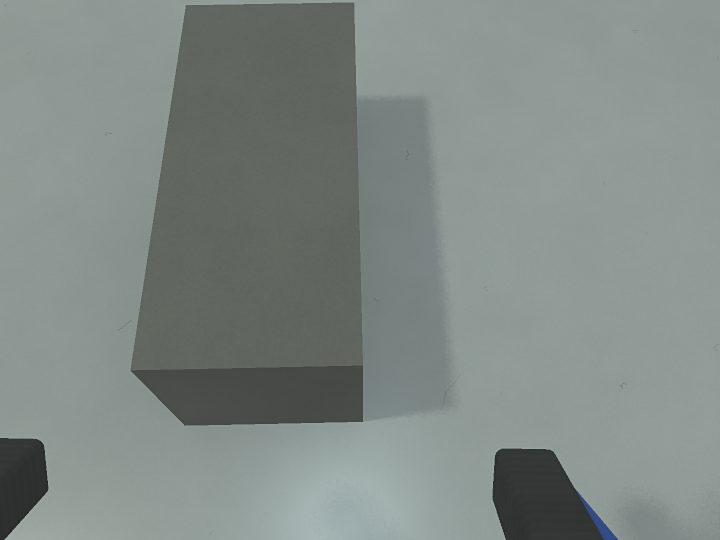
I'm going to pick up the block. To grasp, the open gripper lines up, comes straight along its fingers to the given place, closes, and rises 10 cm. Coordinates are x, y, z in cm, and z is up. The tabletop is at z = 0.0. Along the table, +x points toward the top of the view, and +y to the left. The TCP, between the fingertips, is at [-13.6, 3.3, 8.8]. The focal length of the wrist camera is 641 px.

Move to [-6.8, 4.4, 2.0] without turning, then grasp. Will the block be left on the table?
No

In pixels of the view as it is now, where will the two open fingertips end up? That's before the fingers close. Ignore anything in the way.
[160, 273] and [390, 277]

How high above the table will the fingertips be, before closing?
2.0 cm
